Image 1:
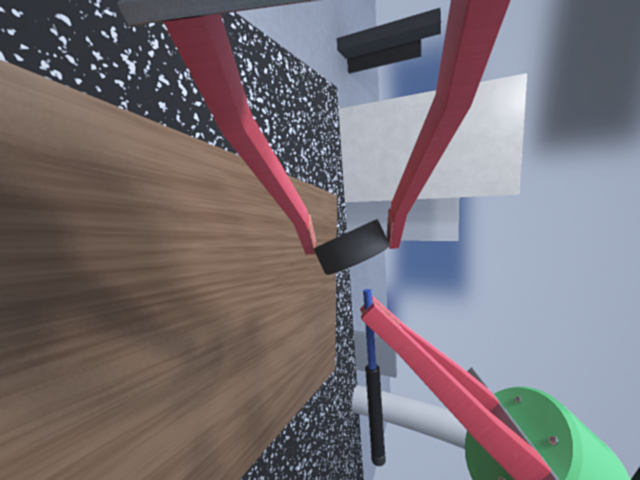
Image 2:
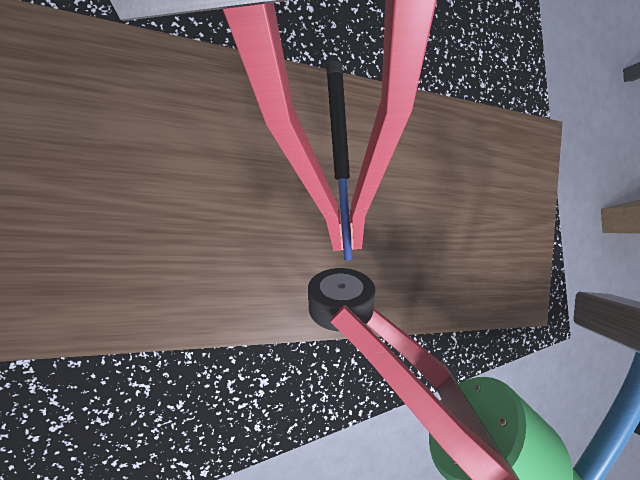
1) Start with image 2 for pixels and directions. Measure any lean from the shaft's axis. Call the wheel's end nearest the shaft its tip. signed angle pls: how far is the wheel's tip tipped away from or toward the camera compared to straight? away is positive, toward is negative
-21°
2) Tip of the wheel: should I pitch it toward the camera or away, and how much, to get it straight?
Away, 21°
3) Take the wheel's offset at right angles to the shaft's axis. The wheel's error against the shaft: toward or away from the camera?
Away
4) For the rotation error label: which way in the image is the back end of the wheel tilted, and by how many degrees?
Left, 5°
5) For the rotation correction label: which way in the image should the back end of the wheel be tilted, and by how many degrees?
Right, 5°
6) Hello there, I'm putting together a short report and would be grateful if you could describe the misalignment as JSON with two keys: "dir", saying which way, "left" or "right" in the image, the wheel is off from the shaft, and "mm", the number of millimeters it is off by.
{"dir": "left", "mm": 5.8}
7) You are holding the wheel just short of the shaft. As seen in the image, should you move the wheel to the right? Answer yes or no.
Yes
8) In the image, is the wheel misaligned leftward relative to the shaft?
Yes
